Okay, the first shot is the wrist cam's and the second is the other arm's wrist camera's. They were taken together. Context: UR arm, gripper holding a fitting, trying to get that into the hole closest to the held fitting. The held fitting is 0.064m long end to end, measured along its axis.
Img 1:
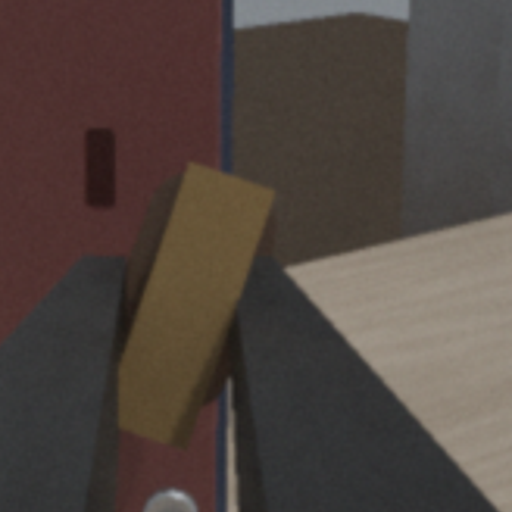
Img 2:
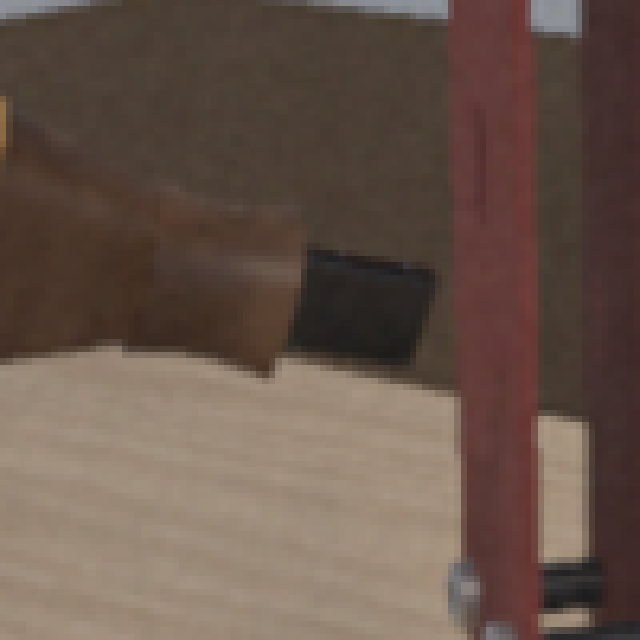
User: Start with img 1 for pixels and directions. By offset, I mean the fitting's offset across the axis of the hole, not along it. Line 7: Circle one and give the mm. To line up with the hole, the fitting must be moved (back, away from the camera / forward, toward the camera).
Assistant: Forward, toward the camera, 9.9 mm

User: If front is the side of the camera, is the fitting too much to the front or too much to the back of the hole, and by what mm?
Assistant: Too much to the back, 9.9 mm.

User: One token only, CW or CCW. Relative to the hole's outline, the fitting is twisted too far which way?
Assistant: CW

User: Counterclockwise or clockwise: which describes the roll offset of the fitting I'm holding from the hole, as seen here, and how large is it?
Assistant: Clockwise, 18.4°.

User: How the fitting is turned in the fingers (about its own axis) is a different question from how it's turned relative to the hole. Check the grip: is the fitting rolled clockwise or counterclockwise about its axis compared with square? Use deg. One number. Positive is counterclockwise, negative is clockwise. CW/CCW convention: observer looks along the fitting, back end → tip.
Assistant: -18.5

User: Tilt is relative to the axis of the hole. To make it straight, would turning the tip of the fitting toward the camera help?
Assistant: Yes

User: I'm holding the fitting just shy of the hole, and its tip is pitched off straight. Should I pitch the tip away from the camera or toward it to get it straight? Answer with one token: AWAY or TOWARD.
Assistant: TOWARD

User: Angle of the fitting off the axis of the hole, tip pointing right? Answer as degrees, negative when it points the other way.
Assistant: 1.4

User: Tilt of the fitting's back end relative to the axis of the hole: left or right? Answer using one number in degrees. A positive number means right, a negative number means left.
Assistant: -1.4

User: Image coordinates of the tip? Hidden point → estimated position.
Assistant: (189, 275)

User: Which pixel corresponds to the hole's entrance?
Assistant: (99, 169)

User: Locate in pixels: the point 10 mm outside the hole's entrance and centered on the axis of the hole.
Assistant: (96, 191)

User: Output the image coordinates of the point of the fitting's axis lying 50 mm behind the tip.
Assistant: (188, 297)

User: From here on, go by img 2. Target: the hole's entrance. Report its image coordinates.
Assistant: (481, 165)

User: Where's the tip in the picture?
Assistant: (422, 320)

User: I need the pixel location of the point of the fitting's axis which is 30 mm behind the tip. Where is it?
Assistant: (72, 255)

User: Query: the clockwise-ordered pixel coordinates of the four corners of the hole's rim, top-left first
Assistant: (475, 103), (484, 111), (486, 226), (478, 217)

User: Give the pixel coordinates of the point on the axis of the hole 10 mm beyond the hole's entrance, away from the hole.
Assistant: (368, 172)

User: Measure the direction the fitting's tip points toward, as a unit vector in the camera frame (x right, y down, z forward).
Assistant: [0.94, 0.18, 0.28]

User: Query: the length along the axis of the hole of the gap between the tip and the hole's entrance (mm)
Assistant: 7.6 mm

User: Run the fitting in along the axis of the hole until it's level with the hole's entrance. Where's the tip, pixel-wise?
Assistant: (510, 313)

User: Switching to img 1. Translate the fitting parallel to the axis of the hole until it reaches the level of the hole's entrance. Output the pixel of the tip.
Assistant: (189, 256)

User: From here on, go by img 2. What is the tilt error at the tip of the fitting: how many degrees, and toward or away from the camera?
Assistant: 3.4° away from the camera

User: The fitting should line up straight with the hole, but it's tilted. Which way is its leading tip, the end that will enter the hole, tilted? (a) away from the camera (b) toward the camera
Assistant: a

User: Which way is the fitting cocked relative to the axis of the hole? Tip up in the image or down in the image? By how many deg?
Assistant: down, 14.6°

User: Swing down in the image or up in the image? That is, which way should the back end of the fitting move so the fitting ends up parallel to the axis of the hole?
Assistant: down

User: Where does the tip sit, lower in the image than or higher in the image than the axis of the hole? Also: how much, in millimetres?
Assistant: lower, 13.0 mm

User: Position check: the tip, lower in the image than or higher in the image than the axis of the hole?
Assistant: lower
